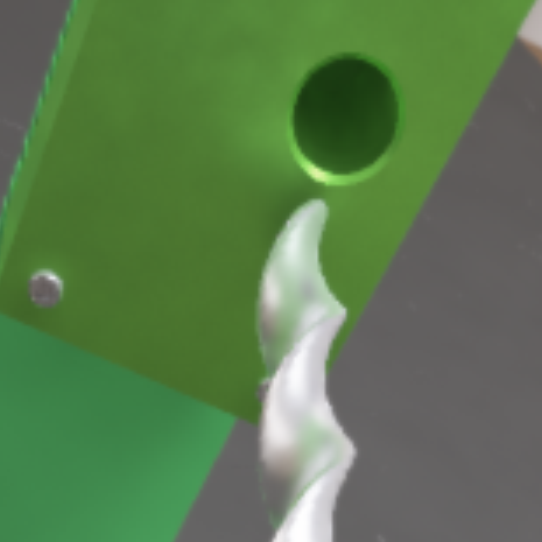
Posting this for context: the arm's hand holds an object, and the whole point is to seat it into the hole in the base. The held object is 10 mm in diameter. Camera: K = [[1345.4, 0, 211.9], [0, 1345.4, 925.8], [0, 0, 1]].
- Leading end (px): [298, 236]
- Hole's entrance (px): [346, 120]
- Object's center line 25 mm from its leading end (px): [302, 356]
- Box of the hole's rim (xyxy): [293, 60, 399, 177]
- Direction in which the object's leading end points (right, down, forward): [0.02, -0.82, 0.58]
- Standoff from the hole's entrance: 0.0030 m
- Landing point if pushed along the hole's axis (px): [297, 226]
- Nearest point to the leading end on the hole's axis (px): [348, 130]

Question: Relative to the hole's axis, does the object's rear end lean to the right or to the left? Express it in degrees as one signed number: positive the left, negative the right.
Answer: 3

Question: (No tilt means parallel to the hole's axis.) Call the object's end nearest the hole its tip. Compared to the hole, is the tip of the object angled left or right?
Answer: Right.

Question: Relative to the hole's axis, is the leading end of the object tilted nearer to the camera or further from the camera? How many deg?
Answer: 4 degrees nearer

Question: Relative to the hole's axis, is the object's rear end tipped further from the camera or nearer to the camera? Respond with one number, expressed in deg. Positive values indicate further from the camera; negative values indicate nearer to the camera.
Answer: 4

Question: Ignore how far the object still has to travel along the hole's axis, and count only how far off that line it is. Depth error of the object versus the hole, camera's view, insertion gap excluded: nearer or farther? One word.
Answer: farther

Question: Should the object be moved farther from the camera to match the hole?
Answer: No
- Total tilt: 6 degrees
